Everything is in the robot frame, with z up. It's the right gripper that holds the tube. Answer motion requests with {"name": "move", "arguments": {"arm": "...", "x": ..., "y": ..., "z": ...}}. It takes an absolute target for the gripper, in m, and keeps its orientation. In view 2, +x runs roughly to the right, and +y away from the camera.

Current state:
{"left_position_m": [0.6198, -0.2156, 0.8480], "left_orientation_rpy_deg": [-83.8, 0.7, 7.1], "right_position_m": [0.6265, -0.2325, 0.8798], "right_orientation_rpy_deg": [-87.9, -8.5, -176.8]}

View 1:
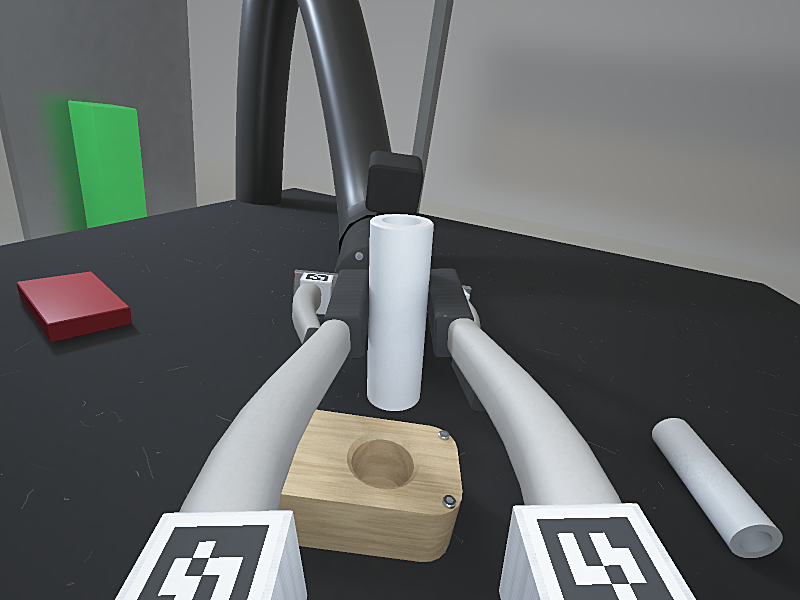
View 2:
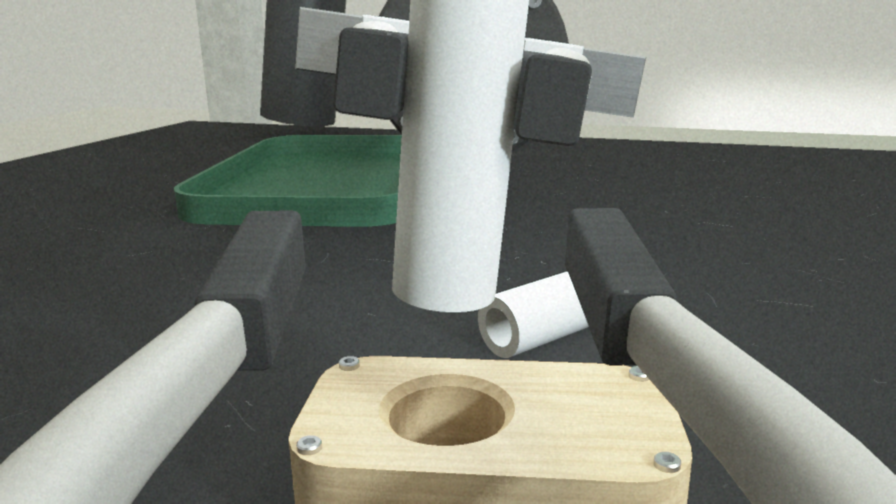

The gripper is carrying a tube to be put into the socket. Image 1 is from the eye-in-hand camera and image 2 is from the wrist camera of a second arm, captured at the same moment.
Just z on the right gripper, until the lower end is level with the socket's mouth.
{"name": "move", "arguments": {"arm": "right", "x": 0.6265, "y": -0.2325, "z": 0.8519}}
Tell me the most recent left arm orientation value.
[-83.8, 0.7, 7.1]
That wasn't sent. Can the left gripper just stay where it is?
{"name": "move", "arguments": {"arm": "left", "x": 0.6198, "y": -0.2156, "z": 0.8480}}
